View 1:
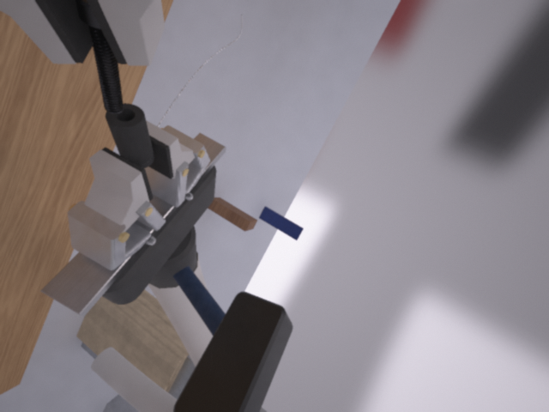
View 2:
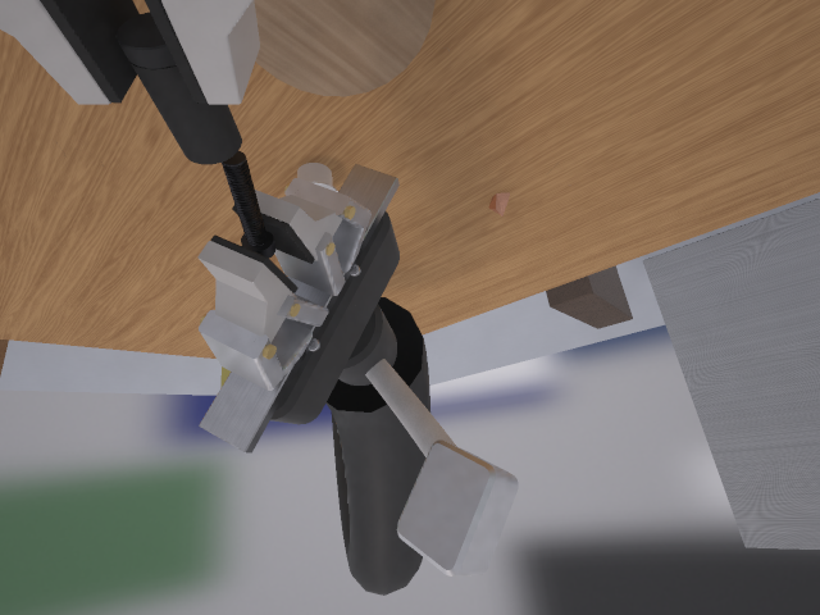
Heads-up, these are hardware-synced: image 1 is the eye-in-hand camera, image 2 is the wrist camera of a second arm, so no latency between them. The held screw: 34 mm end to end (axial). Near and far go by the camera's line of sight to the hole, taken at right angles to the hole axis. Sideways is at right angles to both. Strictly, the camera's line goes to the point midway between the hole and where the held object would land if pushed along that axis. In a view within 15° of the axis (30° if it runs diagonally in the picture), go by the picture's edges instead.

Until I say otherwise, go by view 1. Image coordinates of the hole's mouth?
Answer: [125, 114]
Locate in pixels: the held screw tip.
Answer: [114, 108]
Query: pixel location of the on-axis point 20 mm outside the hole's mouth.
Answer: [109, 63]
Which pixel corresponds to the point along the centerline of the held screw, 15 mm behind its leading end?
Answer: [107, 67]
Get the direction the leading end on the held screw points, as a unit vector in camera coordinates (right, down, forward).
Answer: [-0.33, 0.54, 0.77]
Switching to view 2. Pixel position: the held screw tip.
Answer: [233, 157]
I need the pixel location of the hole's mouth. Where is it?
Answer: [213, 146]
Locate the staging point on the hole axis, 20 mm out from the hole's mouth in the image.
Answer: [245, 208]
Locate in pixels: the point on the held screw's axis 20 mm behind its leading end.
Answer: [251, 218]
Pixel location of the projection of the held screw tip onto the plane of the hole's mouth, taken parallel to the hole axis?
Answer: [226, 143]
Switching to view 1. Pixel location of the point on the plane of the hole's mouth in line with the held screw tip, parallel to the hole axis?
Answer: [117, 117]
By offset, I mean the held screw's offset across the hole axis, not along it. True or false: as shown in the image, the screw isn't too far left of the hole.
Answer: False
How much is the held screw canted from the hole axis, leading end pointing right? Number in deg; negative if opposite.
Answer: -7
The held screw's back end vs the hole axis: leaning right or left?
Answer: Right
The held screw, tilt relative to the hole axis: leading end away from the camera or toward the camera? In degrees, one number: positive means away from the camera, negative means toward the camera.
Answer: -1
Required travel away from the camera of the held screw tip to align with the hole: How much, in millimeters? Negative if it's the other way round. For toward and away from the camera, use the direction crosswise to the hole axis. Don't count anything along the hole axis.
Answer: 0.7
